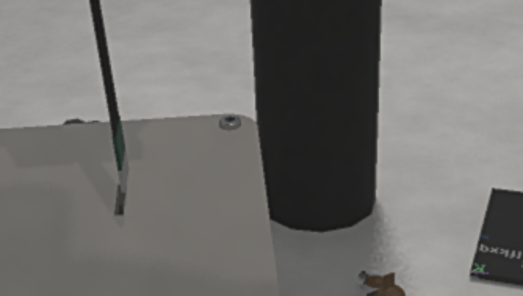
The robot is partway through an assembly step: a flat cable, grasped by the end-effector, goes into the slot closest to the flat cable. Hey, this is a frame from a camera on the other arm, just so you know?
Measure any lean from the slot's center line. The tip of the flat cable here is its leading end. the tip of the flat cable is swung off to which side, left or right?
right
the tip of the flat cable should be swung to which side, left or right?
left
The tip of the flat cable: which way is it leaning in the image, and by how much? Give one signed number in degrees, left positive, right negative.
-3°
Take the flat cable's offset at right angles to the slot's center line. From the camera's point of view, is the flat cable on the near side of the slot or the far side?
The near side.
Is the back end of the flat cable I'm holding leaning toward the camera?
No.
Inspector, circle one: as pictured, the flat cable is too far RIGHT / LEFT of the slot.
Right
